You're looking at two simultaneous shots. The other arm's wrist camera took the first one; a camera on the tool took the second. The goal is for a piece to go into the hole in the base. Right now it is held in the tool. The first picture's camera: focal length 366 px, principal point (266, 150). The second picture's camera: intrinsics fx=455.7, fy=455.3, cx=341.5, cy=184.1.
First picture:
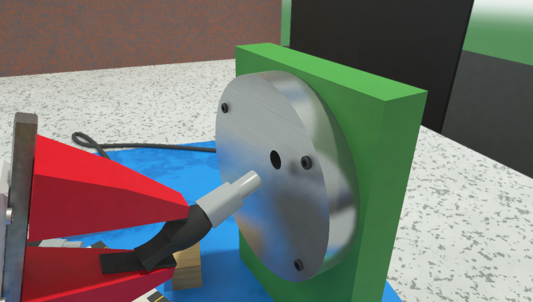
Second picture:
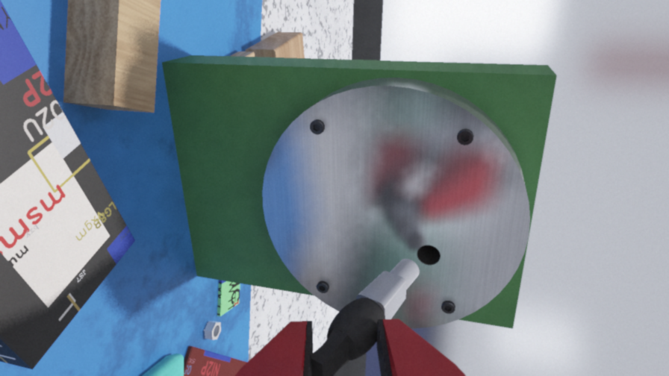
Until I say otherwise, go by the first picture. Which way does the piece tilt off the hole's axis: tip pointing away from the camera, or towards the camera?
Towards

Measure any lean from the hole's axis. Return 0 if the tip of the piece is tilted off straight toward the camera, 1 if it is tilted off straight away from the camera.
0

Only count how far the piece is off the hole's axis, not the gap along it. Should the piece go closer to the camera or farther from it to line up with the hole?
Closer

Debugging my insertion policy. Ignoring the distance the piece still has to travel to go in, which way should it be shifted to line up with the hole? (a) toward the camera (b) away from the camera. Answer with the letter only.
a

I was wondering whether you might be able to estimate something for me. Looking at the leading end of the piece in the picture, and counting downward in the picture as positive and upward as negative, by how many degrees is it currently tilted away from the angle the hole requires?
-18°

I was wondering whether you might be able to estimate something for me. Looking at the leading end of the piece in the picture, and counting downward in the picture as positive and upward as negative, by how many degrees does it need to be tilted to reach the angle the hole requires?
+18°

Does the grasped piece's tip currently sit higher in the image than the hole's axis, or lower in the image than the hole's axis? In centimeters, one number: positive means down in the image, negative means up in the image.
0.56

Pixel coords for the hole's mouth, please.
(275, 160)

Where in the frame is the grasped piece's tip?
(257, 178)

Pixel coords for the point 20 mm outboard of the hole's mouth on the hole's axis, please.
(237, 170)

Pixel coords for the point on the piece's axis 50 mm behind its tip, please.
(162, 244)

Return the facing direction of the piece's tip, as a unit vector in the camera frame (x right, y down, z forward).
[0.77, -0.53, 0.36]

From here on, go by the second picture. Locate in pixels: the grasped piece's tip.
(409, 268)

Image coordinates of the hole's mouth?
(428, 255)

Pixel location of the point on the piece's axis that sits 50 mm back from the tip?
(335, 351)

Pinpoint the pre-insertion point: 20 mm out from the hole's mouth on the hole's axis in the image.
(423, 283)

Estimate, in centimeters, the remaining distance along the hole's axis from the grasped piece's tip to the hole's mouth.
1.04 cm

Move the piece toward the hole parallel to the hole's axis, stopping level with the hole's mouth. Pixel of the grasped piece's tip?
(412, 254)

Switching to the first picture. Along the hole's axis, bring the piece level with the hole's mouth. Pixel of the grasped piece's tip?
(275, 172)

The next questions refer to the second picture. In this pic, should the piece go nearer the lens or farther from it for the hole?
Nearer
